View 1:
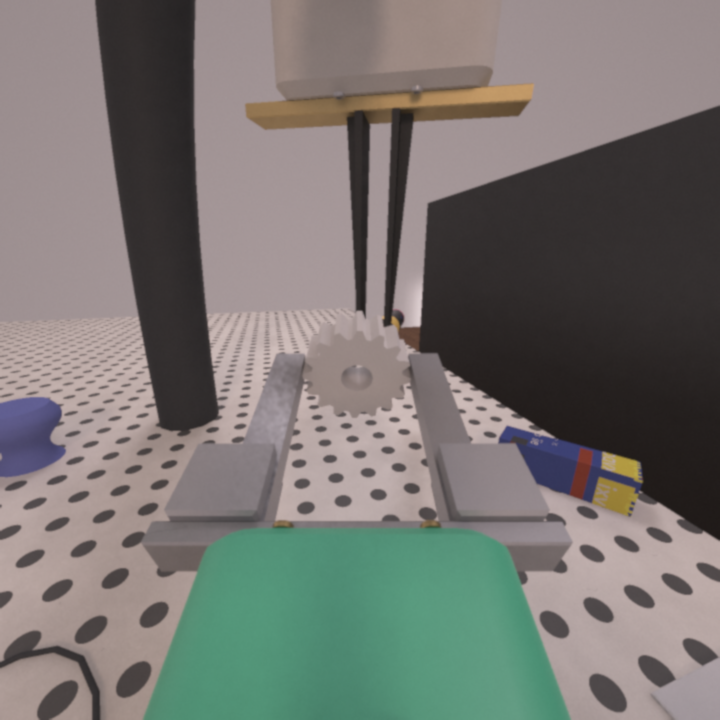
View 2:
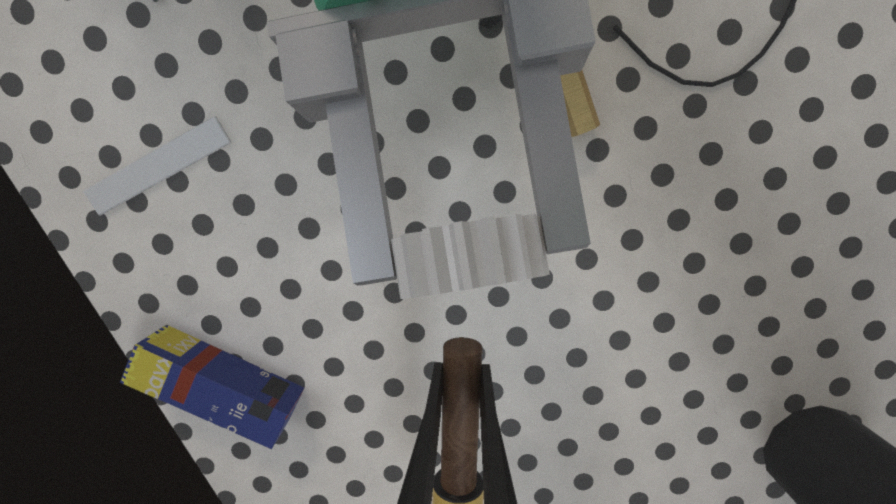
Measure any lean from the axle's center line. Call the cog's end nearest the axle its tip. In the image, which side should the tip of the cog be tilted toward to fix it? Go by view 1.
Right
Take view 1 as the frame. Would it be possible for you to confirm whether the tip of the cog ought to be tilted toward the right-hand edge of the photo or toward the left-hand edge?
It ought to be tilted toward the right-hand edge.
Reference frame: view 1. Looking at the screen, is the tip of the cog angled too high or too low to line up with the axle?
Too high
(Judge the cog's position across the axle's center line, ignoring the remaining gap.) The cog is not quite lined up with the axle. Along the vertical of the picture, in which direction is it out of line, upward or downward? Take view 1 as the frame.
Downward
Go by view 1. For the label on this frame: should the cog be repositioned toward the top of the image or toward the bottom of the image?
Top
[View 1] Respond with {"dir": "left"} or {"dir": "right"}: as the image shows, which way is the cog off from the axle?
{"dir": "left"}
